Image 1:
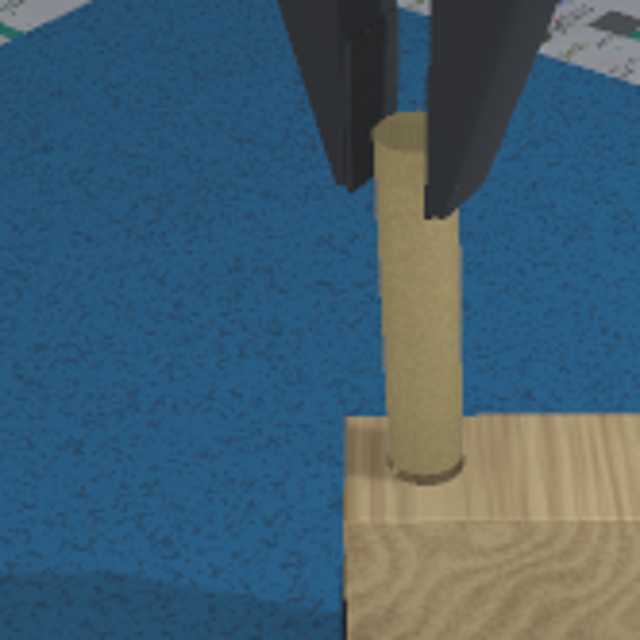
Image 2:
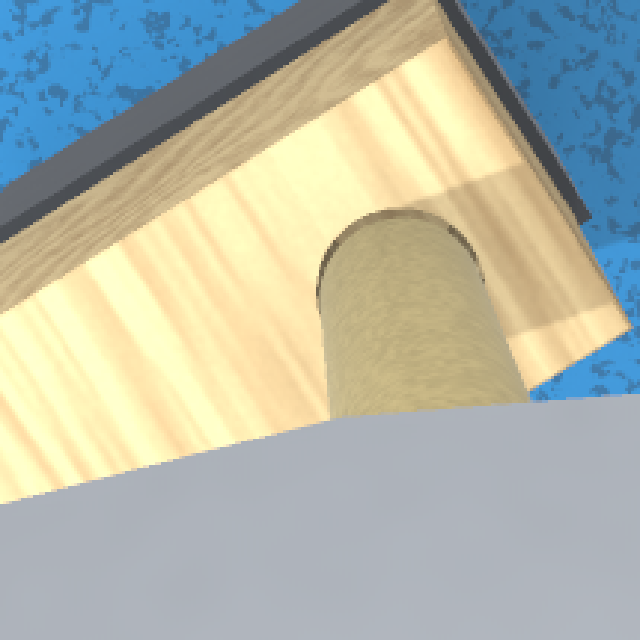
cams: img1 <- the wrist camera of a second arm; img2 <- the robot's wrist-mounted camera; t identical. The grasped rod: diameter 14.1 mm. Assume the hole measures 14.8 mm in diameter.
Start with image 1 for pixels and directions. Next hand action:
It's lined up and straight, so slide it straight in.
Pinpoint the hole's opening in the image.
(425, 460)
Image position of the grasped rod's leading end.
(425, 451)
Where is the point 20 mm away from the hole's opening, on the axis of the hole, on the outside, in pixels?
(426, 376)
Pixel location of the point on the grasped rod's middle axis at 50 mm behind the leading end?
(418, 224)
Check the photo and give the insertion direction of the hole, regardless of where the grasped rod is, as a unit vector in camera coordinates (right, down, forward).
[0.02, 0.78, 0.62]
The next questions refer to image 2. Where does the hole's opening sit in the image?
(400, 291)
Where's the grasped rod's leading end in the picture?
(401, 298)
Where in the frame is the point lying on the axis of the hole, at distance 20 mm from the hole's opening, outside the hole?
(411, 371)
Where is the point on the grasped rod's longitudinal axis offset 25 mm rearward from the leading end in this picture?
(427, 404)
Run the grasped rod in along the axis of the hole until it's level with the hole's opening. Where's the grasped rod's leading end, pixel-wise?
(400, 290)
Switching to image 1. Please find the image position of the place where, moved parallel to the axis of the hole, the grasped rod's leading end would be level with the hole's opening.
(425, 460)
